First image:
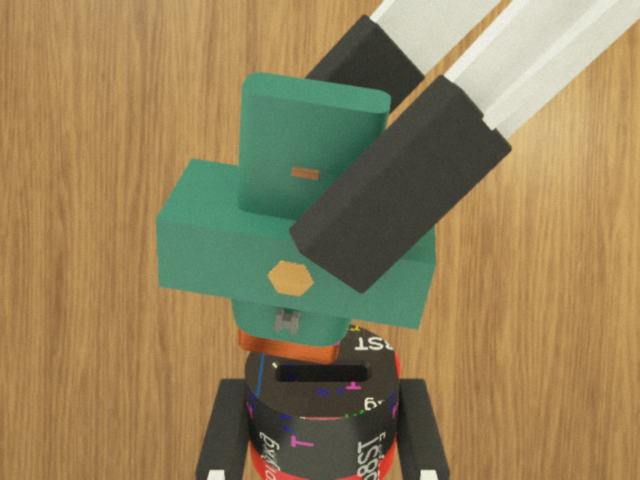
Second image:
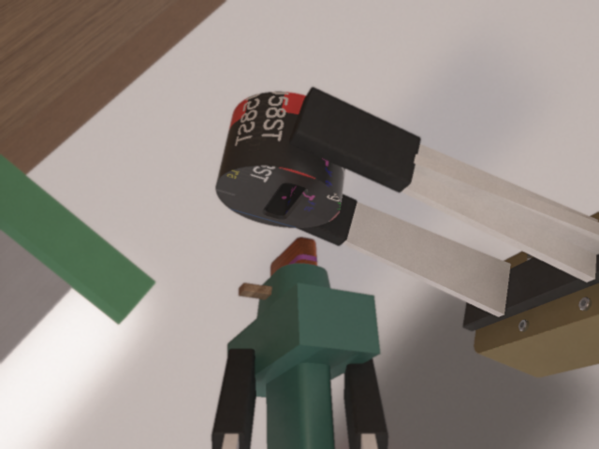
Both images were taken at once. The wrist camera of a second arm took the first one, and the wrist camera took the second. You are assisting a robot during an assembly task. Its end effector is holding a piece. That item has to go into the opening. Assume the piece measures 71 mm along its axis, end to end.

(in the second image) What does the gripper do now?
Swing the piece's rear end 10.1° to the left and 4.1° further from the camera, pivoting on its leading end. Twist it 6.5° anticlockwise, as seen from its rear end. Shift the piece 5.7 mm to the left and 10.3 mm nearer to the camera. Then slide it straight in.

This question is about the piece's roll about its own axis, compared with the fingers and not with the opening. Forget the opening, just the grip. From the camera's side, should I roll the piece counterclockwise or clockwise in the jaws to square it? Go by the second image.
counterclockwise

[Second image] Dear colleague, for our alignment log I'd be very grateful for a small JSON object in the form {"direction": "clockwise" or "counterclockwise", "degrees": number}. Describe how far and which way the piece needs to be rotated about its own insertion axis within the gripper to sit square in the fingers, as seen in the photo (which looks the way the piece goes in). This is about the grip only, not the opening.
{"direction": "counterclockwise", "degrees": 26.0}
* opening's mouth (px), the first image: (321, 370)
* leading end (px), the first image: (288, 347)
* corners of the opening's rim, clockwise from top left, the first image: (275, 361), (367, 361), (368, 379), (273, 379)
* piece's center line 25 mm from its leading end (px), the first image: (296, 273)
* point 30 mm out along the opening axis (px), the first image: (321, 278)
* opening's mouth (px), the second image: (284, 202)
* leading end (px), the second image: (292, 252)
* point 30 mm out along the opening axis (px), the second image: (270, 282)
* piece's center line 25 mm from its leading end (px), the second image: (294, 319)
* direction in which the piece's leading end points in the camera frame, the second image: [-0.04, -0.87, 0.49]
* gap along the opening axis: 13.9 mm
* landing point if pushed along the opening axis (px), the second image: (297, 217)
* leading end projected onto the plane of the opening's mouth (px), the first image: (289, 389)

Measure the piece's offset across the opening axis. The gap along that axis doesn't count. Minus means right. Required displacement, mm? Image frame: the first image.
-8.8 mm

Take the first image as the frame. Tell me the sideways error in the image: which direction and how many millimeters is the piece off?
Left, 8.8 mm
